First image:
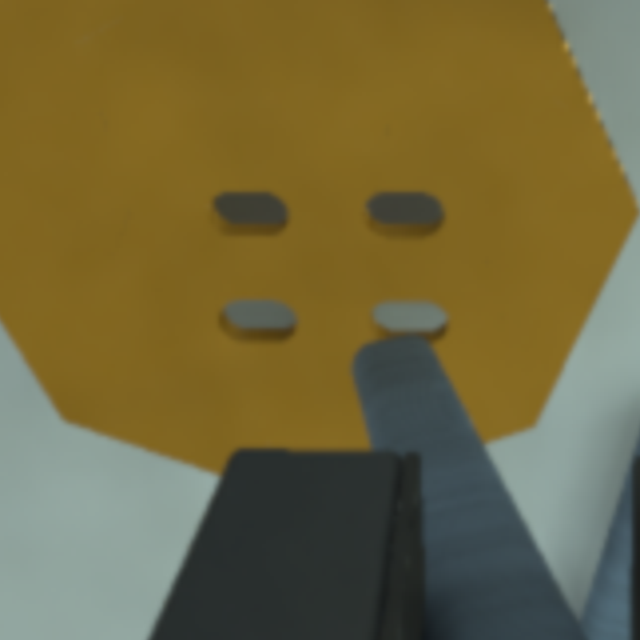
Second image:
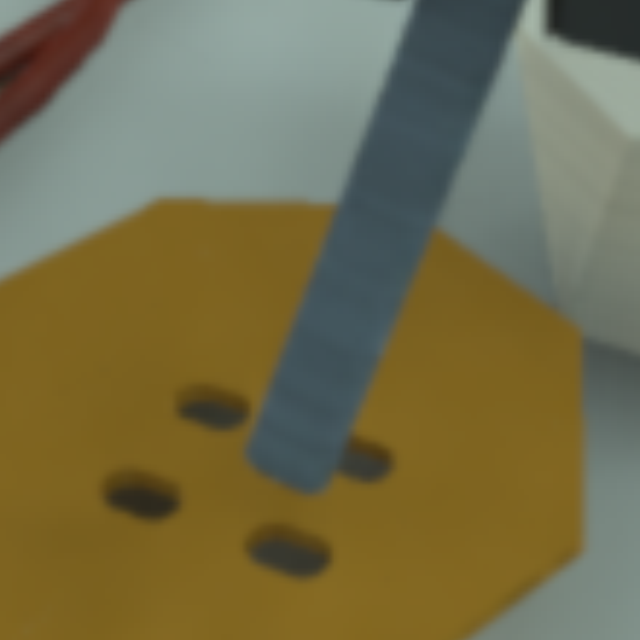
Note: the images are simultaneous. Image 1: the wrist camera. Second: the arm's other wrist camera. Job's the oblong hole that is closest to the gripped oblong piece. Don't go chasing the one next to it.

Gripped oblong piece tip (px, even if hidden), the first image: [393, 362]
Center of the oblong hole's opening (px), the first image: [408, 322]
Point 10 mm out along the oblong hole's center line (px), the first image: [397, 396]
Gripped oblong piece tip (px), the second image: [285, 471]
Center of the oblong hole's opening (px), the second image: [288, 550]
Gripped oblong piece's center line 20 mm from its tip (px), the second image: [369, 258]
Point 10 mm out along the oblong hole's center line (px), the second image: [280, 466]
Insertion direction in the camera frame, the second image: [0.01, 0.75, 0.66]
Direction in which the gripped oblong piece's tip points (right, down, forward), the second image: [-0.35, 0.84, 0.42]
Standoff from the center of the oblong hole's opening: 0.76 cm
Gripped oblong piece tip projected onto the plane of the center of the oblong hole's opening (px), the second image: [291, 534]
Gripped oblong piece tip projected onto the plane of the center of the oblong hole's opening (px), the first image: [401, 308]
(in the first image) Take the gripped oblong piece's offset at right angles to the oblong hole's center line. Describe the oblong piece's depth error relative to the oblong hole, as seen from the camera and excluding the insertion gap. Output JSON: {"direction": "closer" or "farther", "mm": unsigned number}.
{"direction": "closer", "mm": 1.4}
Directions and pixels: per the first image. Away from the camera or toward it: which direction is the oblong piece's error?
Toward the camera.
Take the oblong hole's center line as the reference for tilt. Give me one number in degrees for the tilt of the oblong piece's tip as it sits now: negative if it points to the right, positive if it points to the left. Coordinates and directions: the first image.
+9°
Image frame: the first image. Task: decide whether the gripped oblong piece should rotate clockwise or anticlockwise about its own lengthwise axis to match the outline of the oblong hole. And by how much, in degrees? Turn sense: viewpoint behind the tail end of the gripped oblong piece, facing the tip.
6 deg clockwise
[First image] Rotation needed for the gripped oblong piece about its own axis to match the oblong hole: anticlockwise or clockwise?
Clockwise
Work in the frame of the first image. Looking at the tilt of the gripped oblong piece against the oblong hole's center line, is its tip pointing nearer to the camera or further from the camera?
Further
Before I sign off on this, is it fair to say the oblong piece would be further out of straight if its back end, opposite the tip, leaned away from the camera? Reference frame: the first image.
No
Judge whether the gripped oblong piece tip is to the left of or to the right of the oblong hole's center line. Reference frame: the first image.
Left
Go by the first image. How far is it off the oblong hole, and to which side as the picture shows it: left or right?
0.8 mm to the left
